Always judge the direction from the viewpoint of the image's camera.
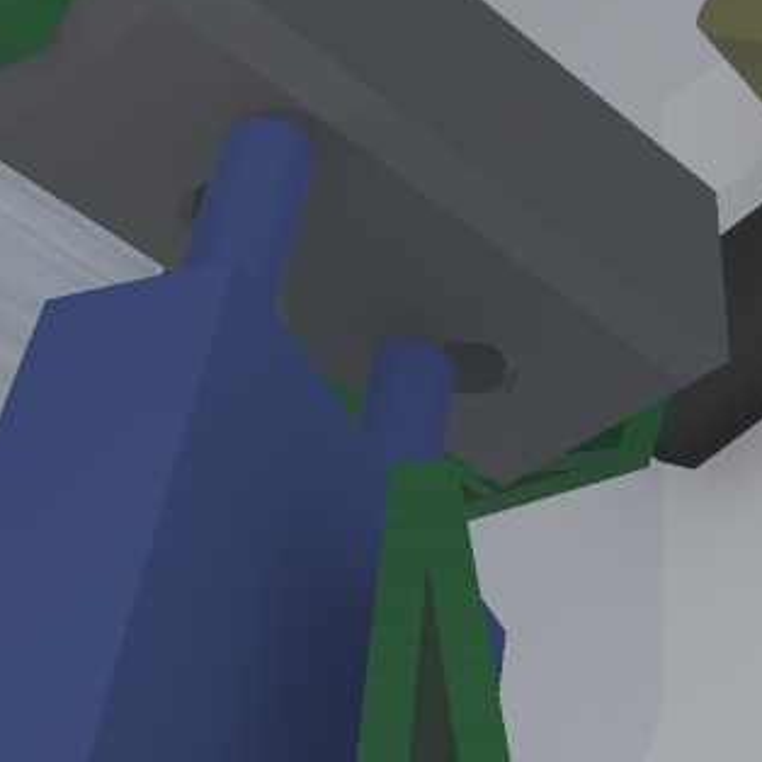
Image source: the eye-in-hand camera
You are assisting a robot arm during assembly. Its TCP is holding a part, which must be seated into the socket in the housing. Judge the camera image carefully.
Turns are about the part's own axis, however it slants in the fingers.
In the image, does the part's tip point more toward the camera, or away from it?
away
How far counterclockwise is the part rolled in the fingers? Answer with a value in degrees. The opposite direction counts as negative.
19.4
